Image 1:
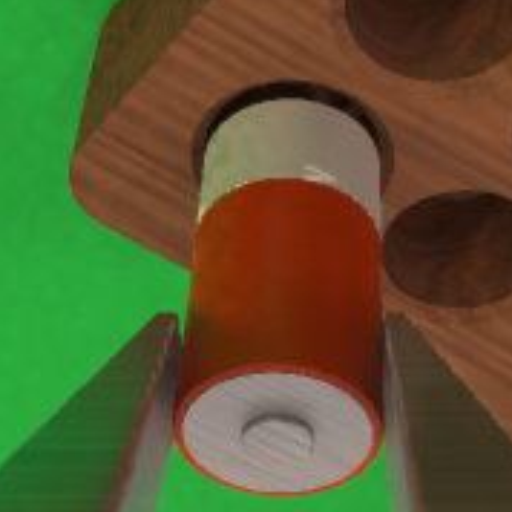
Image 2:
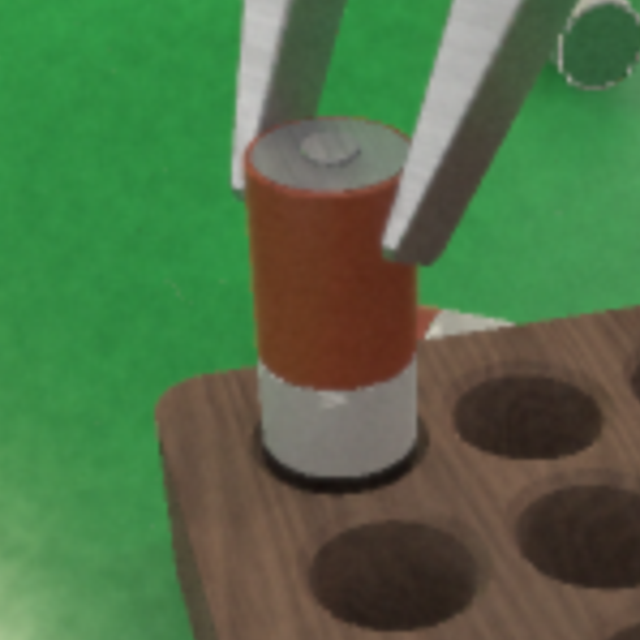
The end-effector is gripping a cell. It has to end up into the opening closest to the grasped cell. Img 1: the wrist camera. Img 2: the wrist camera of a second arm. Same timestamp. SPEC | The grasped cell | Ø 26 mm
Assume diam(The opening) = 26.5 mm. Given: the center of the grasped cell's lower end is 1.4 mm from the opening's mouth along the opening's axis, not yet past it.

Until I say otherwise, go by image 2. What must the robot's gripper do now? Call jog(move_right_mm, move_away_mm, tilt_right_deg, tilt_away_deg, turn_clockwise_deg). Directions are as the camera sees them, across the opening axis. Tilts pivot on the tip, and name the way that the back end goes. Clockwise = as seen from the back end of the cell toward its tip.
jog(-0.1, -0.1, 0, 0, 0)

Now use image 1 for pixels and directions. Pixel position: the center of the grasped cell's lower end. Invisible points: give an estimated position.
[292, 165]

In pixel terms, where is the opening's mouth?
[292, 159]

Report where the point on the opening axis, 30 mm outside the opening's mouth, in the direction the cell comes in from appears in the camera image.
[284, 307]

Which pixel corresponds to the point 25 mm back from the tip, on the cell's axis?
[285, 287]

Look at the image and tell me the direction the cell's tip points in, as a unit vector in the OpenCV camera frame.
[0.02, -0.66, 0.75]

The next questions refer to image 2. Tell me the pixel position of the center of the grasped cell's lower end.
[340, 432]

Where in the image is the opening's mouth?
[340, 439]

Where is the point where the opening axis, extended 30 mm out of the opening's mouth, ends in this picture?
[334, 283]

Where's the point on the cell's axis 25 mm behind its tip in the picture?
[335, 303]

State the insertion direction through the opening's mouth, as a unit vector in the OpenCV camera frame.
[0.01, 0.72, 0.69]

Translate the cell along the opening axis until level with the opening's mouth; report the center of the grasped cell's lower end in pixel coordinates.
[340, 439]

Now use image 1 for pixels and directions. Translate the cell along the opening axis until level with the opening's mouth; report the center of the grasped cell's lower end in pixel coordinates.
[292, 159]
